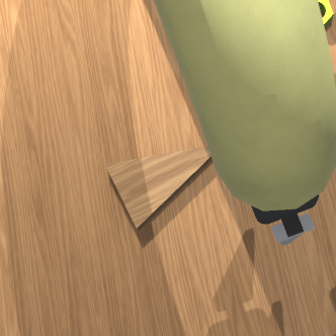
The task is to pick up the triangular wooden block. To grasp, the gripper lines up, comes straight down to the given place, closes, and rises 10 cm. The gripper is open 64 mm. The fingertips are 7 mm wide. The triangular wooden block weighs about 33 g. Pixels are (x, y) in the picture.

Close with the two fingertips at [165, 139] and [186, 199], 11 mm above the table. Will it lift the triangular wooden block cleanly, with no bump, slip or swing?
Yes.
